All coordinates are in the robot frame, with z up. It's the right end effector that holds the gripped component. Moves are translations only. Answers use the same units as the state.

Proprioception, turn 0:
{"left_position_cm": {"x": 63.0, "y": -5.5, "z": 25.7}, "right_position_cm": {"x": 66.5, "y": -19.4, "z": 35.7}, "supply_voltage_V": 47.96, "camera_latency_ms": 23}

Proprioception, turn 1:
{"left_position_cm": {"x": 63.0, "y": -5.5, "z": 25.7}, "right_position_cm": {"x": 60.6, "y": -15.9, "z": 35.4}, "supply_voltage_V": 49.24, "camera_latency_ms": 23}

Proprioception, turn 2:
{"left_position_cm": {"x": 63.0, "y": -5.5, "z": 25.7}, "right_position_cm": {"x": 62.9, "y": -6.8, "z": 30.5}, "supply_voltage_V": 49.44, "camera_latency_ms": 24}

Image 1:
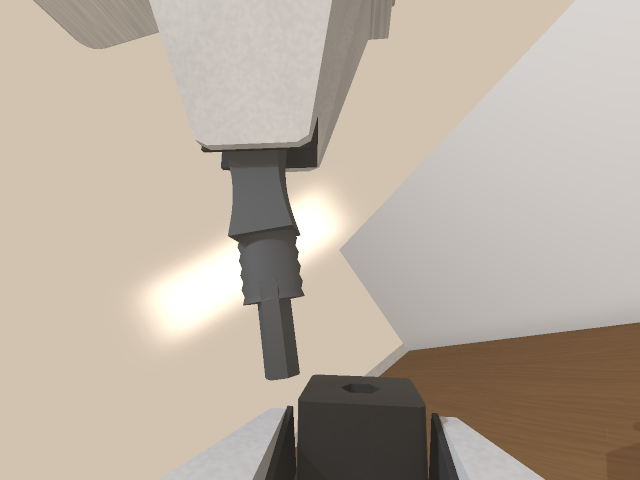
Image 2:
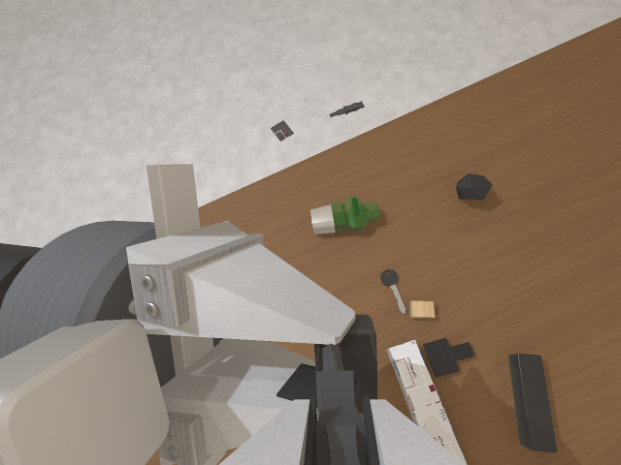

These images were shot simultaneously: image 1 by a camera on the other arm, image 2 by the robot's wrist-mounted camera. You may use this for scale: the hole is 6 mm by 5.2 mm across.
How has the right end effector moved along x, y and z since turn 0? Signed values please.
{"x": -3.6, "y": 12.6, "z": -5.2}
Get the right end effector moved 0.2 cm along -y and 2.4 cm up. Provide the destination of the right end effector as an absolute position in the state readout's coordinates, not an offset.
{"x": 62.9, "y": -7.0, "z": 32.9}
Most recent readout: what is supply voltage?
49.44 V
